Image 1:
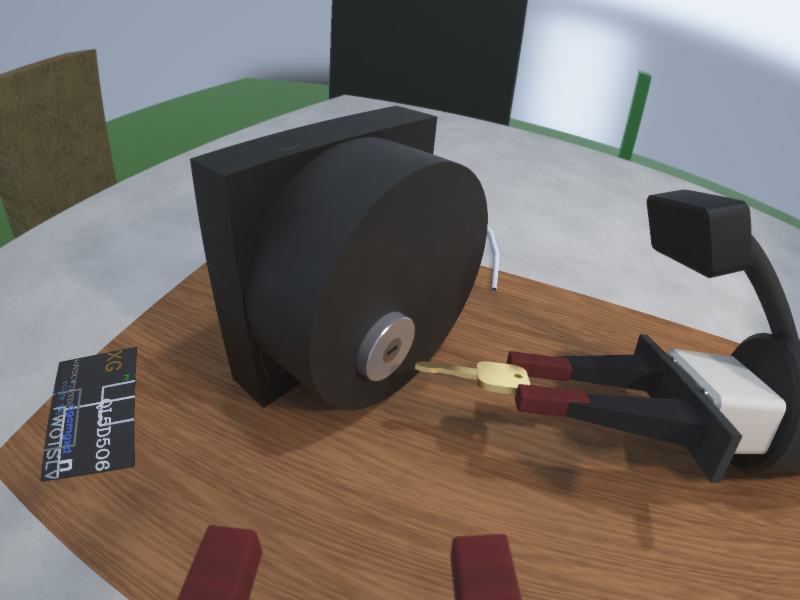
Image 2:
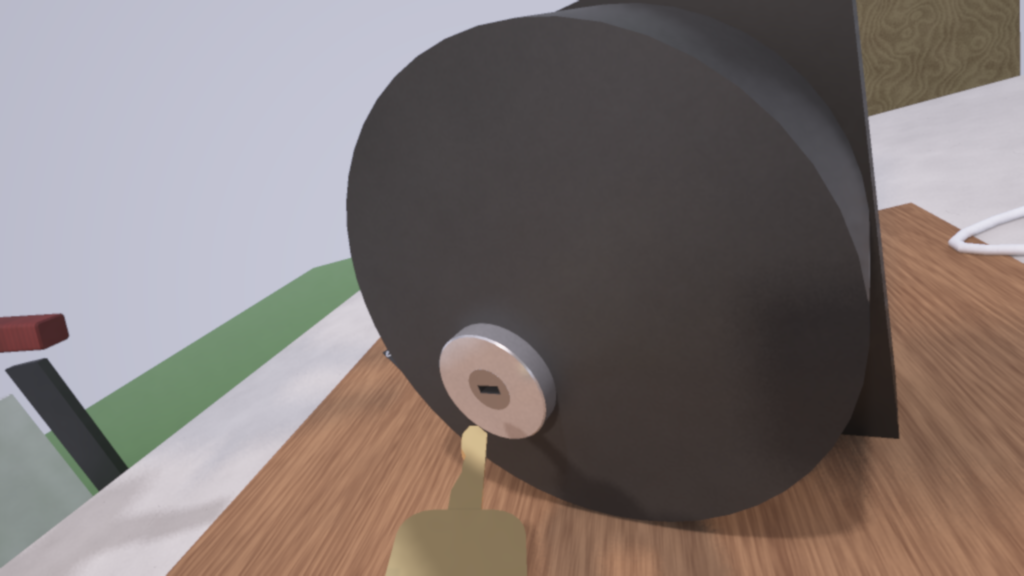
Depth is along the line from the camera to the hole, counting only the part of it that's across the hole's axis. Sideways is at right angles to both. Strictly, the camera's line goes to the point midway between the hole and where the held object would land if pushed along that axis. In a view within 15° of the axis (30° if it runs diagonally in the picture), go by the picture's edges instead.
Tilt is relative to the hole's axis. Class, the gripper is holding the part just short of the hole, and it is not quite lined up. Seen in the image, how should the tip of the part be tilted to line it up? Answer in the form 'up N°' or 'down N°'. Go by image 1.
up 25°

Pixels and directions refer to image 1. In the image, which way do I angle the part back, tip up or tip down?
Tip up

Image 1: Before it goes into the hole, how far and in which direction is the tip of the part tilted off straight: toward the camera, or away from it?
22° toward the camera

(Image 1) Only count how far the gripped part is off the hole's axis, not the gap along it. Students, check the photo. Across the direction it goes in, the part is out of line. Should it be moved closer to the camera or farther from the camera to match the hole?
Closer

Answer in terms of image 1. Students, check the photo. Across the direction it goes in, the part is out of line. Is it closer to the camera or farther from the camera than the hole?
Farther
